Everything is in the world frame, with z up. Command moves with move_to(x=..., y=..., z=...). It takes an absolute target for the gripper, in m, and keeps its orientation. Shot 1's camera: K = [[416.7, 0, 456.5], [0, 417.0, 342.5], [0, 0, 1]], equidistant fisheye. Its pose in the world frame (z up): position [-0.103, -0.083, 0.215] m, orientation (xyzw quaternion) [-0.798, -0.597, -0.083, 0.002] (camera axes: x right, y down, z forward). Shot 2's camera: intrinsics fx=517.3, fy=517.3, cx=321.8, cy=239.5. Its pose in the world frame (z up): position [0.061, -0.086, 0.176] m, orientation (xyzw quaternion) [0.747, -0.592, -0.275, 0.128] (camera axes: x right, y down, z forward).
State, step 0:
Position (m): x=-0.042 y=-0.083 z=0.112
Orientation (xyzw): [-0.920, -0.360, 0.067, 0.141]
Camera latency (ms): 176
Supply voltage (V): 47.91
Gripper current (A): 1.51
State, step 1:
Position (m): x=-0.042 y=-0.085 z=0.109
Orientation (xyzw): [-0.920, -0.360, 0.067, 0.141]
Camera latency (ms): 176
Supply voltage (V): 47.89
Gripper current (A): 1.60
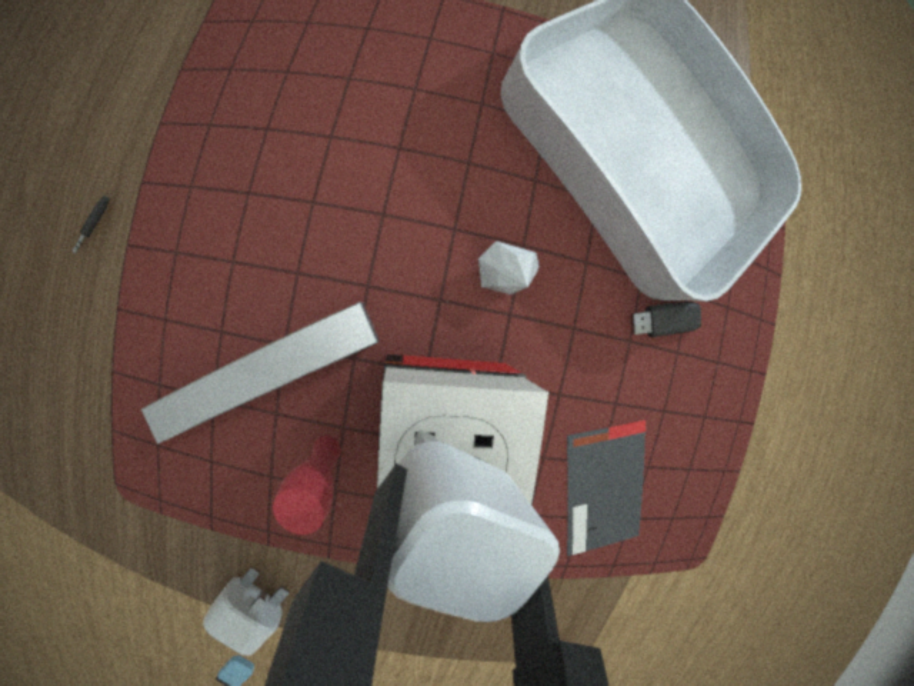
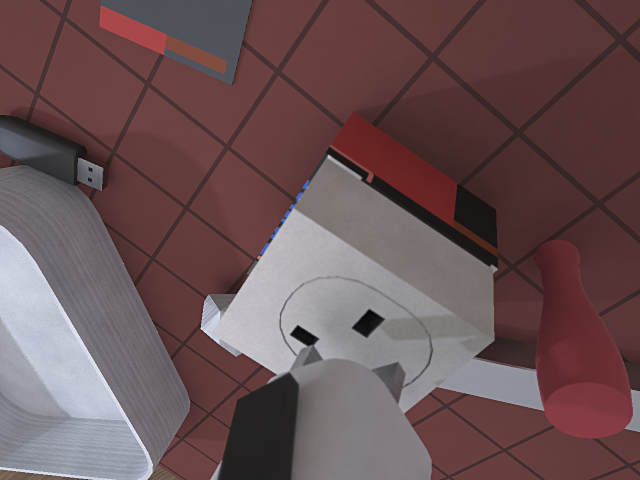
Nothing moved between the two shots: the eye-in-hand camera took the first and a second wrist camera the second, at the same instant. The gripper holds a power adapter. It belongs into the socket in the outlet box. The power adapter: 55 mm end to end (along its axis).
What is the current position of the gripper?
x=-0.042 y=-0.085 z=0.109
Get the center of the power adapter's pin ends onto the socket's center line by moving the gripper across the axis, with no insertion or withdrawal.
move_to(x=-0.039, y=-0.079, z=0.109)
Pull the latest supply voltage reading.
47.89 V
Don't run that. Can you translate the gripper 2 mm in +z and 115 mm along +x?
move_to(x=0.073, y=-0.085, z=0.111)
